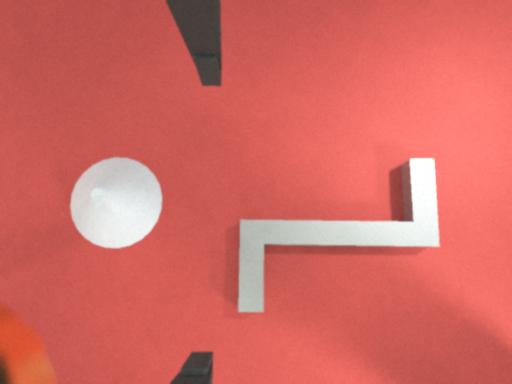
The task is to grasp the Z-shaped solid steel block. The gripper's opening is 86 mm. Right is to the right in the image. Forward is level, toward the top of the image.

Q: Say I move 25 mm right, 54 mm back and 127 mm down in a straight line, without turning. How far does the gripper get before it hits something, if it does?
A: About 116 mm
